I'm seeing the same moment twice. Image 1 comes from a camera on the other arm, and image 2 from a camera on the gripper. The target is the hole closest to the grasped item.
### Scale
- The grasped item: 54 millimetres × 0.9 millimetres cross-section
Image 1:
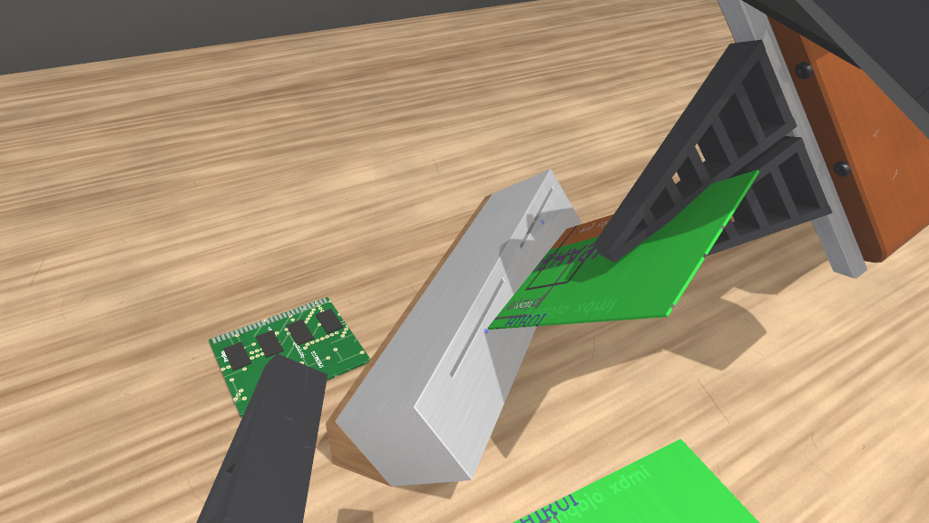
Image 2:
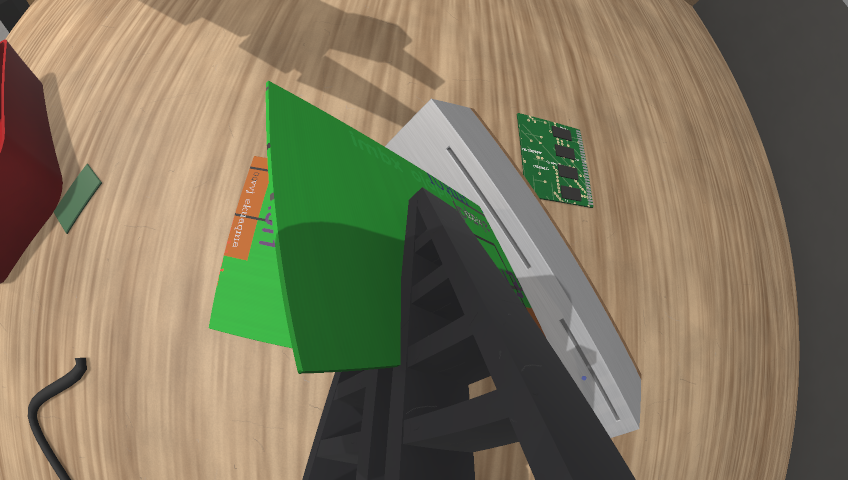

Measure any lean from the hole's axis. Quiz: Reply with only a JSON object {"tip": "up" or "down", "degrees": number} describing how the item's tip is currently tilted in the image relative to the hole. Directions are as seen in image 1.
{"tip": "up", "degrees": 4}
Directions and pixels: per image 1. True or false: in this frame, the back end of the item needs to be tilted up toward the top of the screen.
True
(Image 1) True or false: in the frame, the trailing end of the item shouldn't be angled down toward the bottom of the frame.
True
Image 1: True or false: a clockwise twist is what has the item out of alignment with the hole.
False
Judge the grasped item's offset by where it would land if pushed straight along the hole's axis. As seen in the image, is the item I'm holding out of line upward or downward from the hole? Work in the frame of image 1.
upward
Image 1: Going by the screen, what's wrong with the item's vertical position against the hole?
It's high
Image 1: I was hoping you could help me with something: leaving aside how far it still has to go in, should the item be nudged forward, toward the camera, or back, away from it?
forward
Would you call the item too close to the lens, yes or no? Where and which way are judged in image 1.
No
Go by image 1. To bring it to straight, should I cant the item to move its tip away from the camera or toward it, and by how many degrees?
Tip toward the camera, 26°
